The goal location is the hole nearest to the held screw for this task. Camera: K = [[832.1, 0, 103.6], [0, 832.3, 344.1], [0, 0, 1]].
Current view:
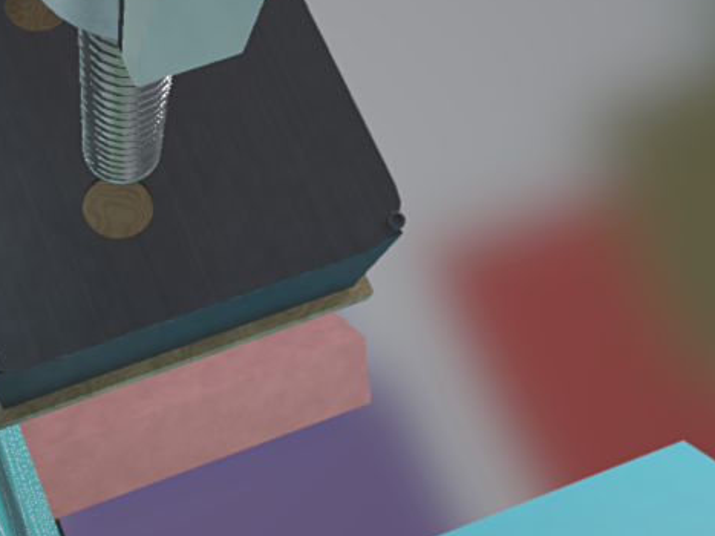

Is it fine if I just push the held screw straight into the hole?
Yes. It's lined up and straight, so slide it straight in.
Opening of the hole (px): (118, 205)
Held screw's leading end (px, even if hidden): (121, 150)
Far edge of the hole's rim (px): (120, 172)
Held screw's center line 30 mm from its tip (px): (125, 84)
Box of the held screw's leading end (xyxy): [86, 118, 157, 183]
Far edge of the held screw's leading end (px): (124, 118)
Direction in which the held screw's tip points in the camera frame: [-0.01, 0.25, 0.97]
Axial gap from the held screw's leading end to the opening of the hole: 33.5 mm
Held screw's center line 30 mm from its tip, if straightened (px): (126, 84)
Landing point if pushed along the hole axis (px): (118, 205)
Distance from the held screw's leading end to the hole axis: 0.3 mm
